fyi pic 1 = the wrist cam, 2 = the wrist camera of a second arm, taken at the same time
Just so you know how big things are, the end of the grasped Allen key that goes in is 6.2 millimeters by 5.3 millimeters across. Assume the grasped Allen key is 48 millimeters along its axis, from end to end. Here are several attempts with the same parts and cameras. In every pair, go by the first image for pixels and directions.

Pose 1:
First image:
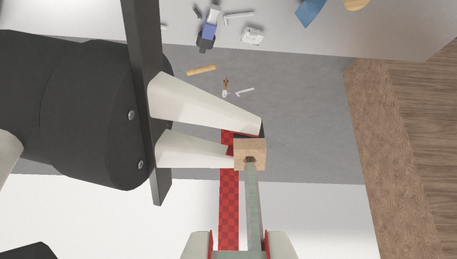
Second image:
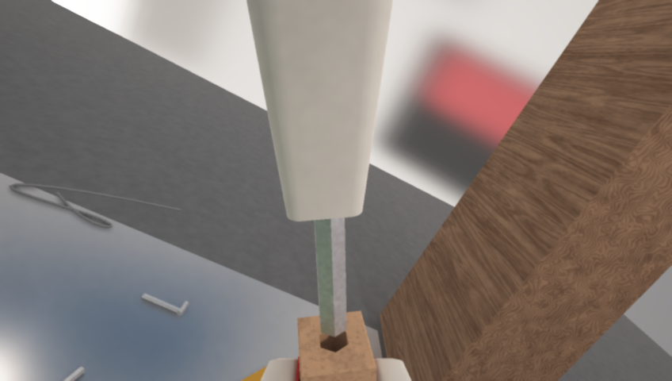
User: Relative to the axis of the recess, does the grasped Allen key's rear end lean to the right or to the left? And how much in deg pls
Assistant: 0 deg

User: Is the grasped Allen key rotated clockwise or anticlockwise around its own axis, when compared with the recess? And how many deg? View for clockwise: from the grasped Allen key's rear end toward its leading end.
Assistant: 0 deg

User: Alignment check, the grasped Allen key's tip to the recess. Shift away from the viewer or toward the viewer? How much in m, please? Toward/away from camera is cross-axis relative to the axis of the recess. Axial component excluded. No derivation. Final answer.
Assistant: 0.0000 m

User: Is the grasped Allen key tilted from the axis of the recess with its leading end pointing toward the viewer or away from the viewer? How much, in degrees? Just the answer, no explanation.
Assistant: 0 deg

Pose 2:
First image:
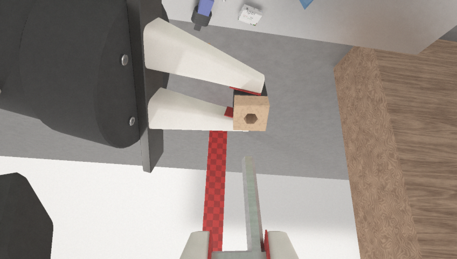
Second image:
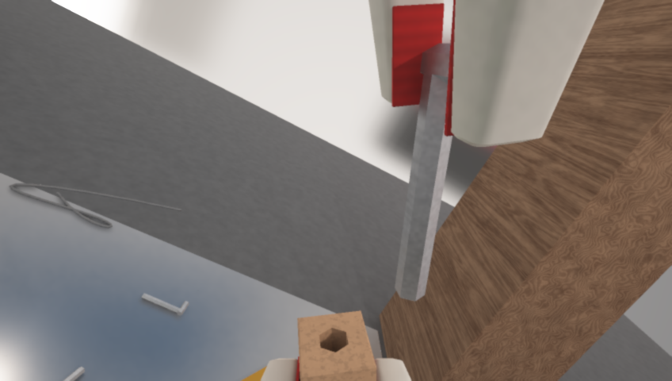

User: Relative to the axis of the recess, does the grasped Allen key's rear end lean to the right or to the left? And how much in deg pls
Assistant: right, 1 deg

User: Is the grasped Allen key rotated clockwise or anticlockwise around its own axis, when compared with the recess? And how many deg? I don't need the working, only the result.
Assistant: anticlockwise, 4 deg

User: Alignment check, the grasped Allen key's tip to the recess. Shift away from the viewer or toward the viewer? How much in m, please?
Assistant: toward, 0.0158 m

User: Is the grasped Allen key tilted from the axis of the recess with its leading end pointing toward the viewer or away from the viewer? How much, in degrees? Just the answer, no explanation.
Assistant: toward, 5 deg

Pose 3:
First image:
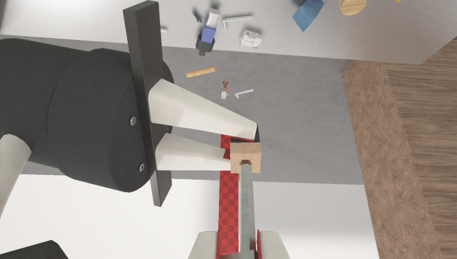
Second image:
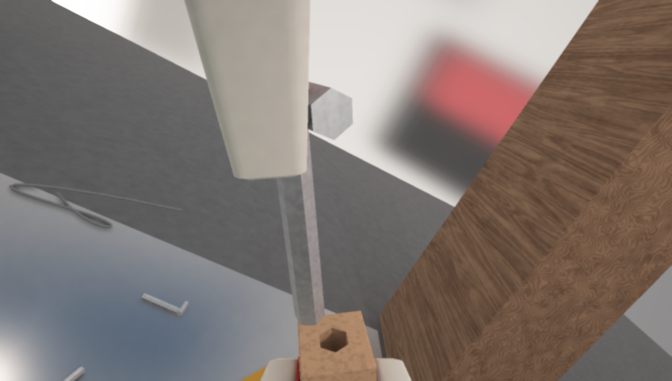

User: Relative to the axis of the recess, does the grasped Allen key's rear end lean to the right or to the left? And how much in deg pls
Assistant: left, 1 deg

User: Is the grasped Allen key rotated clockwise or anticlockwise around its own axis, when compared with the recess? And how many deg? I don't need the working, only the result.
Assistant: anticlockwise, 20 deg

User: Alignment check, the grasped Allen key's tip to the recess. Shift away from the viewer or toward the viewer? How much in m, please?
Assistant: away, 0.0047 m

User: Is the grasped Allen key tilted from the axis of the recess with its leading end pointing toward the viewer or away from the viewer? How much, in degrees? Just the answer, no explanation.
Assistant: away, 2 deg

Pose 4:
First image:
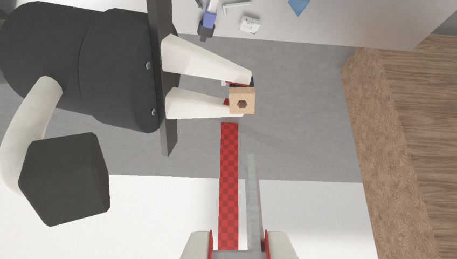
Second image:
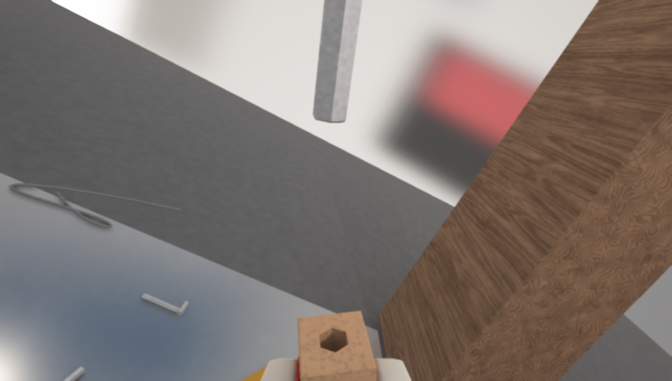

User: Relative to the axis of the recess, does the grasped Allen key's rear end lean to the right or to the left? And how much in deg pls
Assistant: left, 1 deg

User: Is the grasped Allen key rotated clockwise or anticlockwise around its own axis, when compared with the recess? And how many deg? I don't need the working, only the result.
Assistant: 0 deg

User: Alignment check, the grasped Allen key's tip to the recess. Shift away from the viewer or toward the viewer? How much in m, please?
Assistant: toward, 0.0010 m

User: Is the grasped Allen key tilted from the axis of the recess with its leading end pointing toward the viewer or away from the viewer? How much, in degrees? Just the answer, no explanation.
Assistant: toward, 9 deg

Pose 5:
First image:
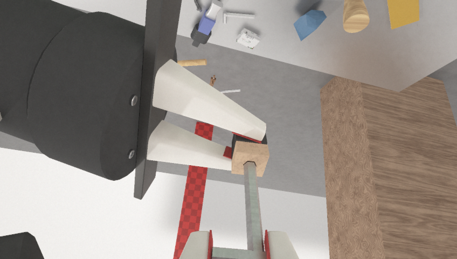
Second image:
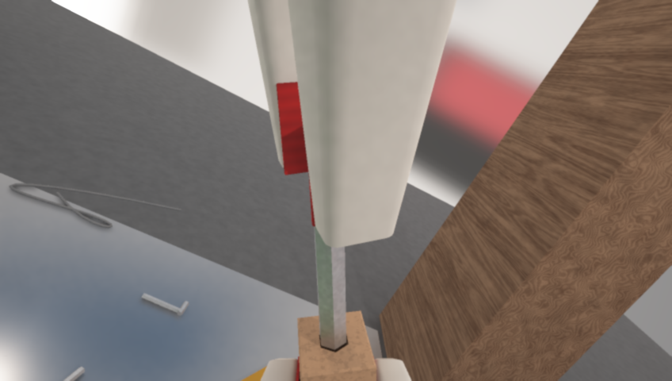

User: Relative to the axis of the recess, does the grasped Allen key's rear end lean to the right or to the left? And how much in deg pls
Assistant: 0 deg

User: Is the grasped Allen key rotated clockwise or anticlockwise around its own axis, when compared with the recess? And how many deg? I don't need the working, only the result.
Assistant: 0 deg

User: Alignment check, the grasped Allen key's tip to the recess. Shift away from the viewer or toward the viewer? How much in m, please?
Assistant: away, 0.0002 m

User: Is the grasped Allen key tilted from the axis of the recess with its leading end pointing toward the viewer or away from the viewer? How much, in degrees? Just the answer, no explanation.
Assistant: 0 deg

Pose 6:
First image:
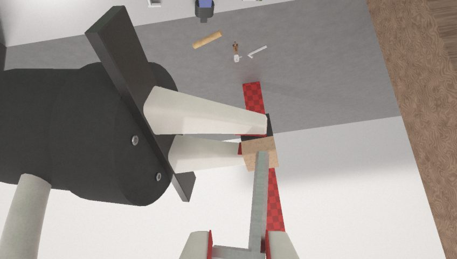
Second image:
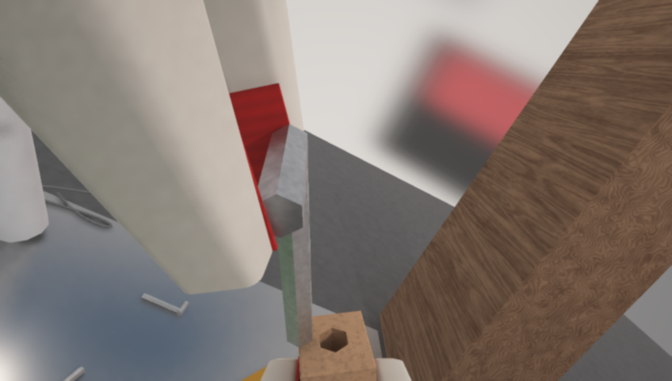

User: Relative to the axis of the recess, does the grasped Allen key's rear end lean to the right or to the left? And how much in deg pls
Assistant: left, 10 deg

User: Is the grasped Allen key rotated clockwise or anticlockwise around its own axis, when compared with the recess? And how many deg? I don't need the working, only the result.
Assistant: clockwise, 6 deg

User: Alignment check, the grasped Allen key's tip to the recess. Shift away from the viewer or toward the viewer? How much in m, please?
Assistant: away, 0.0072 m

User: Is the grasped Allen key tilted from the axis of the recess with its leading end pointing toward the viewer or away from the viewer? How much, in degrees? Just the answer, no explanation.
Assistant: toward, 2 deg
